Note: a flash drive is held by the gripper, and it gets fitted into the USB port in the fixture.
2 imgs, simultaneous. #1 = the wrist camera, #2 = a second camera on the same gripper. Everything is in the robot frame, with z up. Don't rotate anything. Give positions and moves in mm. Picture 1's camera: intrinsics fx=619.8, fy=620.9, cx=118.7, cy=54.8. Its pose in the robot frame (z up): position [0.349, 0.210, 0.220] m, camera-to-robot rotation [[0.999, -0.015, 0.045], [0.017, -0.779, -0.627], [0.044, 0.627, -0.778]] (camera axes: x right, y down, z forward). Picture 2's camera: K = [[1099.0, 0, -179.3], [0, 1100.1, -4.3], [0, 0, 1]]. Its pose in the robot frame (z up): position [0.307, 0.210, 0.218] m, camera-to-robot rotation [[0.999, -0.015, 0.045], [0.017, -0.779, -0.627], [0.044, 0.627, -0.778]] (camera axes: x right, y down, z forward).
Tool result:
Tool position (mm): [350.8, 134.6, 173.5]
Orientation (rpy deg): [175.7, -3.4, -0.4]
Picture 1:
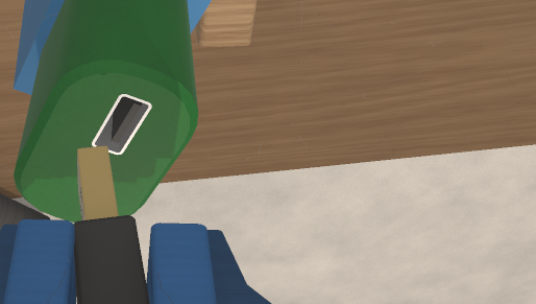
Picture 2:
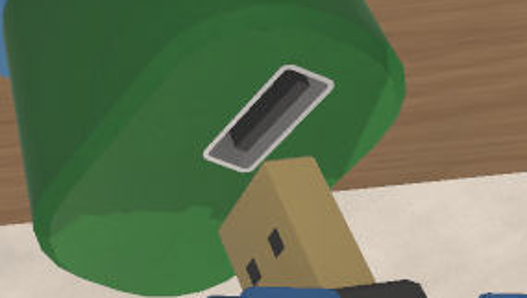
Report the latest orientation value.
[175.7, -3.4, -0.4]
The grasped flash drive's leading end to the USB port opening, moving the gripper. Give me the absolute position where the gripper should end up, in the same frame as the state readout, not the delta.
[355.7, 132.3, 162.6]
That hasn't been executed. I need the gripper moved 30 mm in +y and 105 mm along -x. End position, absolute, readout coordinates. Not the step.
[245.8, 164.6, 173.5]
